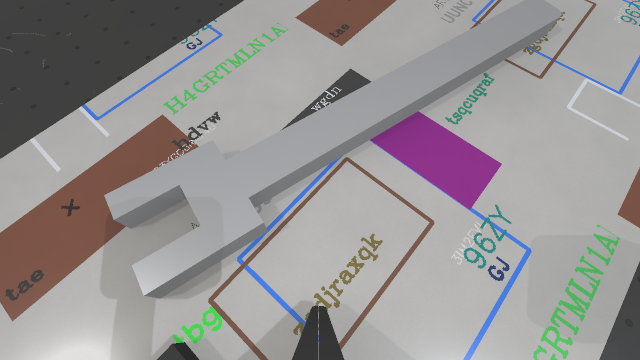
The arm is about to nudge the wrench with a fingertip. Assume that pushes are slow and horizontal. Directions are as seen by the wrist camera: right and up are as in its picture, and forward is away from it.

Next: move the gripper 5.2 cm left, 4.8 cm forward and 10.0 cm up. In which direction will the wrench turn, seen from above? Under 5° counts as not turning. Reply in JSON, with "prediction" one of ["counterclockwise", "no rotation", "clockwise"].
{"prediction": "clockwise"}
